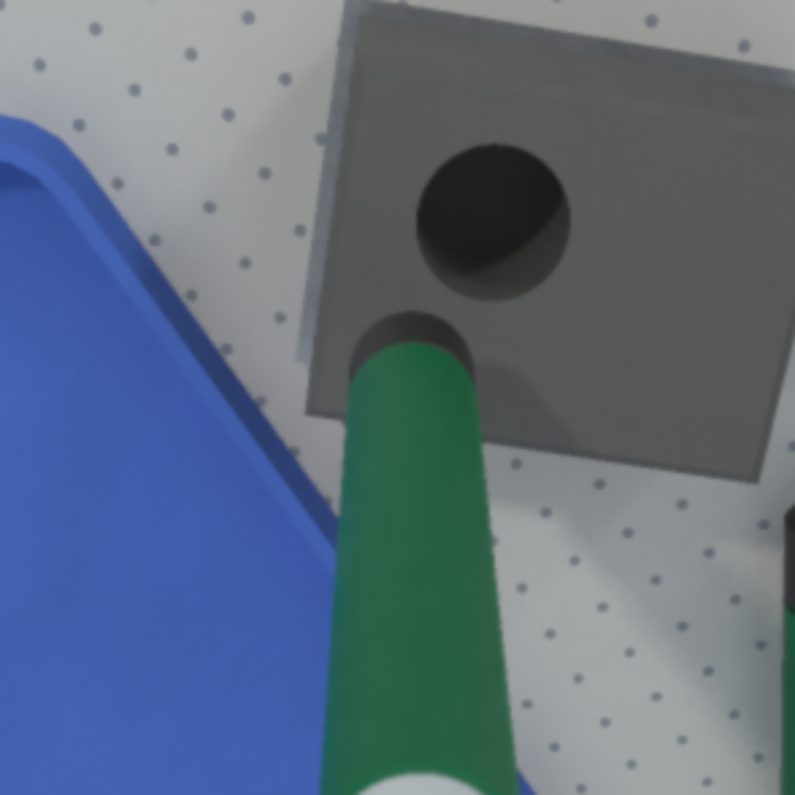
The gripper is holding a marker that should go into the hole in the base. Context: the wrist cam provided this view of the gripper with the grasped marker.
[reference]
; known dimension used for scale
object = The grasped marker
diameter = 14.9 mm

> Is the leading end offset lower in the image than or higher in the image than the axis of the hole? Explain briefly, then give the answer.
Leading end at [411, 371], hole at [493, 224]
Gap along the axis ≈ 15.4 mm
Pushed straight in, it lands at [411, 336]
Its miss has a component of 112.3 px down in the image
Scale that way ≈ 8.14 px/mm
Offset = 112.3 / 8.14 = 13.8 mm
Final answer: lower
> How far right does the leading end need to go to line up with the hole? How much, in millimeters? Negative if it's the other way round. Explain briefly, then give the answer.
Leading end at [411, 371], hole at [493, 224]
Gap along the axis ≈ 15.4 mm
Pushed straight in, it lands at [411, 336]
Its miss has a component of 80.9 px left
Scale that way ≈ 8.09 px/mm
Offset = 80.9 / 8.09 = 10.0 mm
Final answer: 10.0
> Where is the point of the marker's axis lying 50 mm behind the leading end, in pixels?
[414, 515]
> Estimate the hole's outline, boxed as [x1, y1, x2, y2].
[415, 143, 570, 301]
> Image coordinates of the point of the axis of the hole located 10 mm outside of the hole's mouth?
[496, 243]
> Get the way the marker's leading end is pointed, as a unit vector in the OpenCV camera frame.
[0.00, -0.49, 0.87]
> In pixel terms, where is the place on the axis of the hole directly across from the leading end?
[498, 254]
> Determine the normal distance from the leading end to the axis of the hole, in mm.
17.0 mm
